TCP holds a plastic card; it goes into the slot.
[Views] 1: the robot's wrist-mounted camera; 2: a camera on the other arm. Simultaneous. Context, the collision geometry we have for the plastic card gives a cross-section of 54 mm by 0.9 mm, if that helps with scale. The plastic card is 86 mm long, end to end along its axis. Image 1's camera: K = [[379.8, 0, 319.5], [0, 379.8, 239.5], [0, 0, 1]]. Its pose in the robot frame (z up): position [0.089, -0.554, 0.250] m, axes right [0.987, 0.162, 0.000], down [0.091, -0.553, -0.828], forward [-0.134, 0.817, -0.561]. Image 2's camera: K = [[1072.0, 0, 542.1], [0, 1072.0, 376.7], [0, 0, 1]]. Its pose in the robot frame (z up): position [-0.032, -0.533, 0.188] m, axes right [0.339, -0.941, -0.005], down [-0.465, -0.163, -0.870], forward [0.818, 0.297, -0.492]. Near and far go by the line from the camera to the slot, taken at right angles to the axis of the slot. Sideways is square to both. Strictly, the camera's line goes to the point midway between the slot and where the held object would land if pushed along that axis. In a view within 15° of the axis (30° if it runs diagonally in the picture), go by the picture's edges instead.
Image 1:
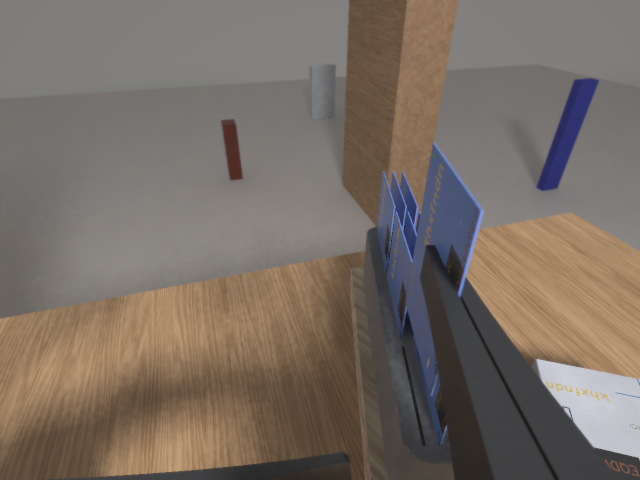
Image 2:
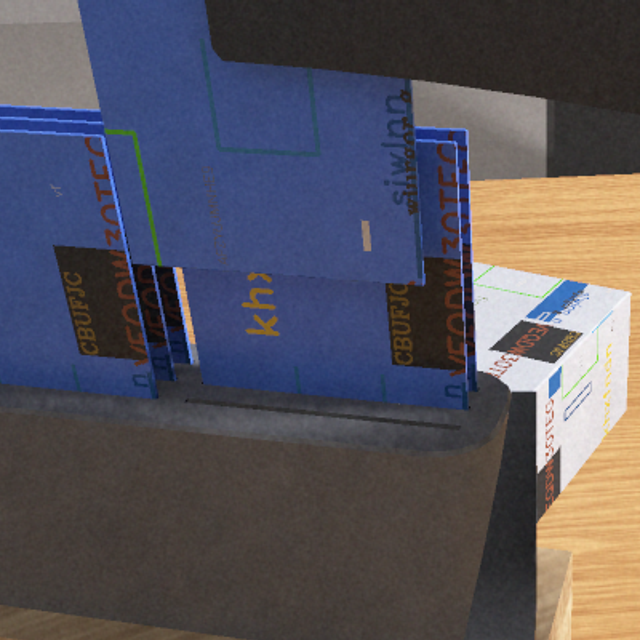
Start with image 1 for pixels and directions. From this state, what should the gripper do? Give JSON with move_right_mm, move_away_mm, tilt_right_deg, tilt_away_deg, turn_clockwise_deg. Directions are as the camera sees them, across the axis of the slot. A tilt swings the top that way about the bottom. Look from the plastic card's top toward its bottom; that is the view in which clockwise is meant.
{"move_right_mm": 2.3, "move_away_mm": -4.1, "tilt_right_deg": 0, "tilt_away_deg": 0, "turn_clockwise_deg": 1}
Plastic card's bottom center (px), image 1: (417, 343)
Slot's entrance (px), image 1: (412, 390)
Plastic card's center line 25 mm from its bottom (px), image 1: (425, 304)
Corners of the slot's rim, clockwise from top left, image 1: (401, 347), (404, 347), (425, 444), (422, 444)
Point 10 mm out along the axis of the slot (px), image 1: (415, 377)
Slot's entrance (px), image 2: (319, 413)
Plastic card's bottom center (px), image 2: (275, 274)
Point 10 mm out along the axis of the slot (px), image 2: (313, 367)
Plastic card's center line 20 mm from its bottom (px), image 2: (260, 163)
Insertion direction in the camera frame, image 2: [0.00, 0.87, 0.49]
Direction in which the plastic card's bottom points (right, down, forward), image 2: [0.00, 0.87, 0.49]
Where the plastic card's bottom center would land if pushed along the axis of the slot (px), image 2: (295, 413)
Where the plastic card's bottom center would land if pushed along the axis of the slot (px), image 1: (409, 381)

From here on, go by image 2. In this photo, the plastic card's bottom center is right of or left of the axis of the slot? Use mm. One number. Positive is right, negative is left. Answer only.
-4.5

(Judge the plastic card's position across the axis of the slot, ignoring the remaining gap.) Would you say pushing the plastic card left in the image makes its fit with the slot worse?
Yes

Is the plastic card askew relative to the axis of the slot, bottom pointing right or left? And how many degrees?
0°

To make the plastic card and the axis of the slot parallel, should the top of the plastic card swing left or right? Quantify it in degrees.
0°
